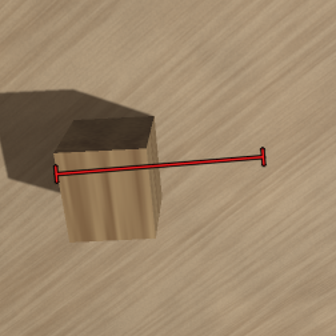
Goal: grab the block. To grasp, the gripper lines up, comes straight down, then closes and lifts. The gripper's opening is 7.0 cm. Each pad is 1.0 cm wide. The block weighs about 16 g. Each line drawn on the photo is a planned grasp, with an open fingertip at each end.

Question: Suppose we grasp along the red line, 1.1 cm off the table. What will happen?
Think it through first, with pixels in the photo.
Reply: Open fingertips: (56, 174) and (263, 156)
Way in: clear.
The fingers overlap it by 2.1 cm from their tips.
Width at the pads: 2.7 cm
Once gripped, the pads press on it head-on.
Weight: about 16 g
Center of mass: (113, 177), 0.1 cm horizontally from the middle of where it's gripped
The pads can hold that.
Answer: It's held firmly, and lifts cleanly.
